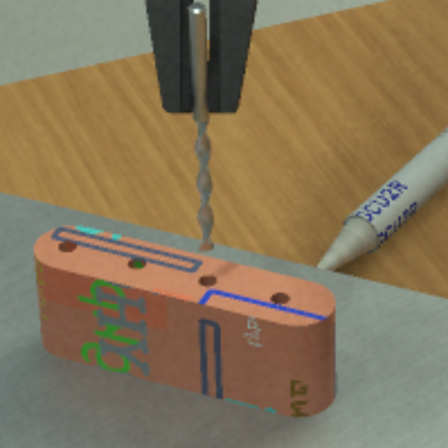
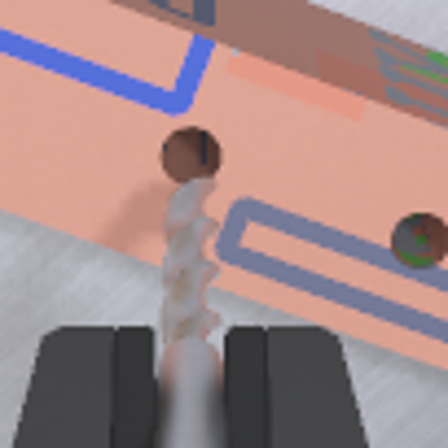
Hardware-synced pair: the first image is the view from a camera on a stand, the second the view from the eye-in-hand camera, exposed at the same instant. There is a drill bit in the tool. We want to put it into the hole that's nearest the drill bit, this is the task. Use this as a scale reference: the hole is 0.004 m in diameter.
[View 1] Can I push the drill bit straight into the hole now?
Yes. It's lined up and straight, so push it straight in.
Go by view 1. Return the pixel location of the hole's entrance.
(208, 281)
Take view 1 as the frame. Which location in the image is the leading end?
(206, 248)
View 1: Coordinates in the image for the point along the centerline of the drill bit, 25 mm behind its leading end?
(202, 147)
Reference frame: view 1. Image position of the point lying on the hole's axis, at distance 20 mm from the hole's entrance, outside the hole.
(204, 201)
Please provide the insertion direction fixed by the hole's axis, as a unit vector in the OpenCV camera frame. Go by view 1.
[-0.02, 0.82, 0.57]
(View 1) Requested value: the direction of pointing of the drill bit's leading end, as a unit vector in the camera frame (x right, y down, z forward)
[-0.02, 0.82, 0.58]
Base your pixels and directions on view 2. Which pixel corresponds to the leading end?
(192, 192)
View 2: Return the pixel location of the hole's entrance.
(191, 156)
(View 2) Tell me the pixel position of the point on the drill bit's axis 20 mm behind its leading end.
(191, 294)
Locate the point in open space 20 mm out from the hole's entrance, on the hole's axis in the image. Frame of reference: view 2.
(191, 249)
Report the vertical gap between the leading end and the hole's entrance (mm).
8.3 mm
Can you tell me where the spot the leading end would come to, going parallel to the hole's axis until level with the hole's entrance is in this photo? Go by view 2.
(192, 156)
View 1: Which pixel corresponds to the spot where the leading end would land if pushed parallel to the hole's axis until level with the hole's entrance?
(207, 281)
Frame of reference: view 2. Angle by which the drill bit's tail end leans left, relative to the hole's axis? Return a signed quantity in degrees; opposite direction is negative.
0
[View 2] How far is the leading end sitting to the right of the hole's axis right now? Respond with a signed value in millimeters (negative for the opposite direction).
0.1
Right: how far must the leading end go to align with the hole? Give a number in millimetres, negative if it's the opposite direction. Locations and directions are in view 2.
-0.1
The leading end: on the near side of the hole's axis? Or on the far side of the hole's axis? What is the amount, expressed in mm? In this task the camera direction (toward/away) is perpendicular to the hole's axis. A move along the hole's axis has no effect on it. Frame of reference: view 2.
0.0 mm
